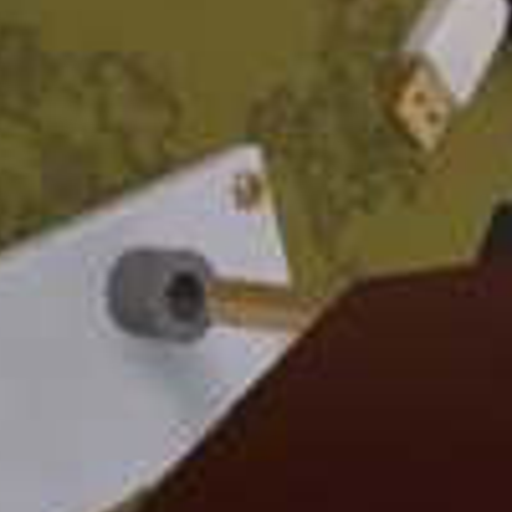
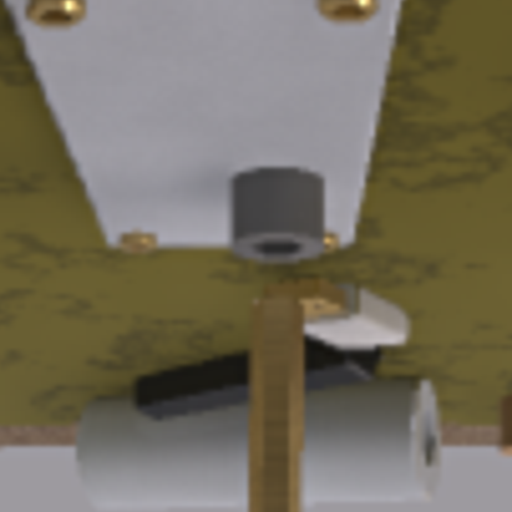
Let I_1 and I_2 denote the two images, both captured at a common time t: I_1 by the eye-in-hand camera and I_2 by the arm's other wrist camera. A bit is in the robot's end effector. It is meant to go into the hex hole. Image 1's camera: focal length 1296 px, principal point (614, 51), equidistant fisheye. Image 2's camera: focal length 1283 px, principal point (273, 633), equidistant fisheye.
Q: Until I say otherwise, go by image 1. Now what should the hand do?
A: It's lined up and straight, so slide it straight in.
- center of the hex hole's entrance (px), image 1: (185, 296)
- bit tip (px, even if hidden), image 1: (222, 301)
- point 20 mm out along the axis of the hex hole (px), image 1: (287, 309)
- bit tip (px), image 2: (277, 300)
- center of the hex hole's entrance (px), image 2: (277, 247)
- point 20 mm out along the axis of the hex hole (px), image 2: (277, 388)
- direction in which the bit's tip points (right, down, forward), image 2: [0.01, -1.00, 0.00]
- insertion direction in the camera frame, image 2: [0.00, -1.00, 0.00]
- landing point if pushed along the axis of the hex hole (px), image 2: (277, 247)
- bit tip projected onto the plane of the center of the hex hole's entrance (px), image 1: (185, 297)
